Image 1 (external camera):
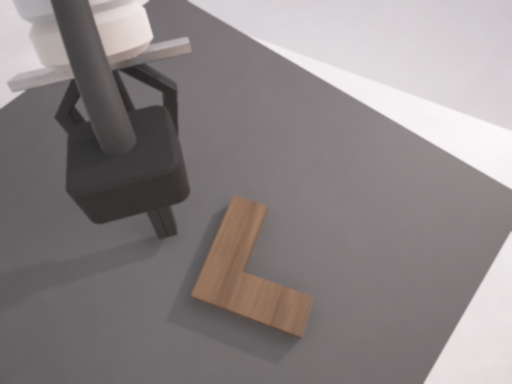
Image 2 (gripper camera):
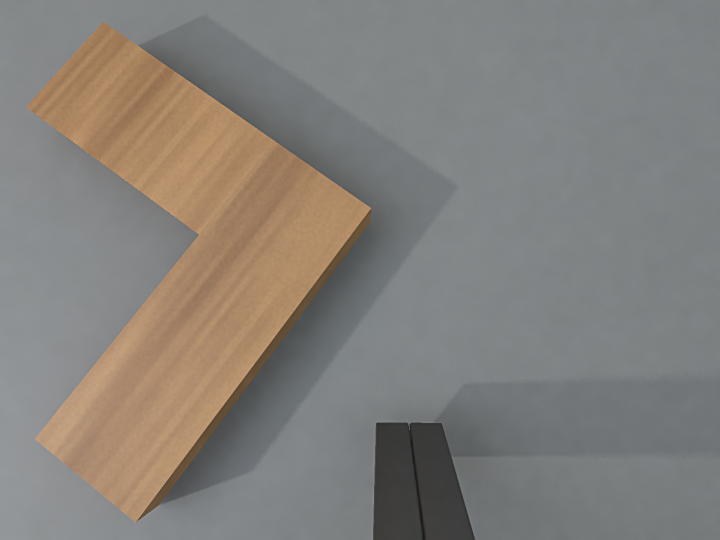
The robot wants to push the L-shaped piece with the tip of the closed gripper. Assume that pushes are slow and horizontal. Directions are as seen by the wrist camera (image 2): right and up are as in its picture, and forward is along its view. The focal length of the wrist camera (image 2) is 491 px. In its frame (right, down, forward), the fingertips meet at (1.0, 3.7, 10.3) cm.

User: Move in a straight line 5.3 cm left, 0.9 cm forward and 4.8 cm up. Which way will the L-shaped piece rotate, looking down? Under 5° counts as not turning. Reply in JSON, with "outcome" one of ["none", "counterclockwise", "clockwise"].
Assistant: {"outcome": "none"}

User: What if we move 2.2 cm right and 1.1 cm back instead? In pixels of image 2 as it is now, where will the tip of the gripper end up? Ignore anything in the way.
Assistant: (532, 468)
